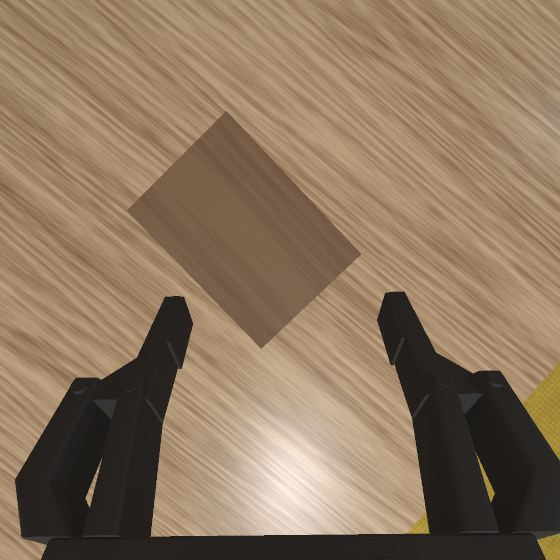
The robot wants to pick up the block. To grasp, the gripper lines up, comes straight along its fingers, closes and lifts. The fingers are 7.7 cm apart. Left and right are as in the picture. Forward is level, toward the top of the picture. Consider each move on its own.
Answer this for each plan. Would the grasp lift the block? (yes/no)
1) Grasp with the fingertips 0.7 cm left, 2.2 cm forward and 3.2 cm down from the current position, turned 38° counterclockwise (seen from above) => yes
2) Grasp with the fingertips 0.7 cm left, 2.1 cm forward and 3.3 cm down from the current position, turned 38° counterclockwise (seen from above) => yes
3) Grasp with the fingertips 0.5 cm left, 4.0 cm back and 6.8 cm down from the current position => no
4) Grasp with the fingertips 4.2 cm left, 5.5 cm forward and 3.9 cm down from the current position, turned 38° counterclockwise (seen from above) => yes
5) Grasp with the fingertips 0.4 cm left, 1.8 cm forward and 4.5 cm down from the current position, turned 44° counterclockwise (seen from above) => yes
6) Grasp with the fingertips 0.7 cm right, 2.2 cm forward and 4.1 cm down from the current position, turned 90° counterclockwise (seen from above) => no
